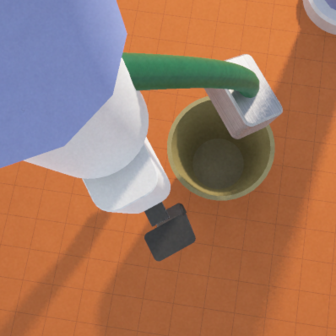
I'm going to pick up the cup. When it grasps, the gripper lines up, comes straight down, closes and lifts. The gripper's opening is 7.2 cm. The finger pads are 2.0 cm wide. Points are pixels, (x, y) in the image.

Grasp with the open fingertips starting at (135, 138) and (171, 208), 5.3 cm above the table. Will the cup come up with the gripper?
No.
